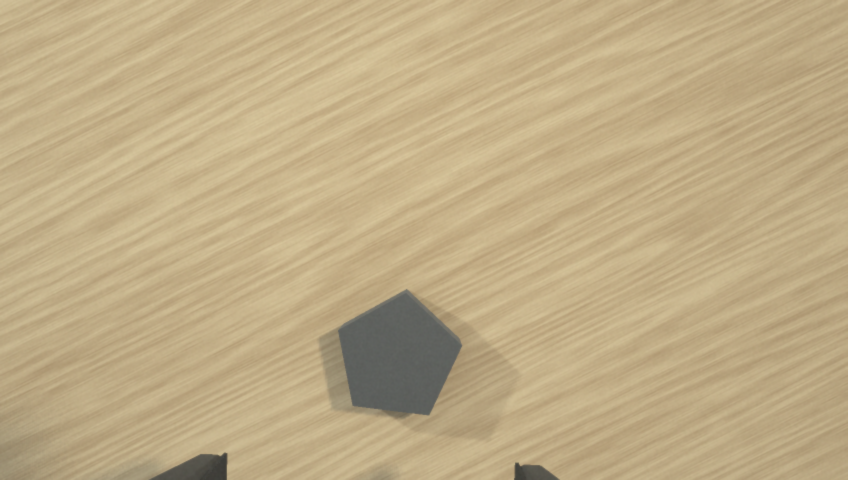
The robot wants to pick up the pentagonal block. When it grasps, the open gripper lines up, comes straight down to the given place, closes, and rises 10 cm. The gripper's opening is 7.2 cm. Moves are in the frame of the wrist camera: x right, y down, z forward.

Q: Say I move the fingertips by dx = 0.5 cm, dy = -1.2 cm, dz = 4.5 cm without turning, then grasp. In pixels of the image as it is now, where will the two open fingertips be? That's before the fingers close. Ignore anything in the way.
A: [292, 378] and [505, 385]

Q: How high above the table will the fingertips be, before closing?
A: 0.7 cm

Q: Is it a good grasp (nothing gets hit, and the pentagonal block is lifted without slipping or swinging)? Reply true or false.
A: true

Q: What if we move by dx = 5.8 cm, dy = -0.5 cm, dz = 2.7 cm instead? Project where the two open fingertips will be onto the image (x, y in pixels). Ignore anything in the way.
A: [454, 414] and [690, 422]

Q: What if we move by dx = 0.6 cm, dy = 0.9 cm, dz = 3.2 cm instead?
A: [285, 456] and [515, 463]

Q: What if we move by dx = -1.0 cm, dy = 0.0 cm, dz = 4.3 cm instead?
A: [247, 414] and [462, 421]
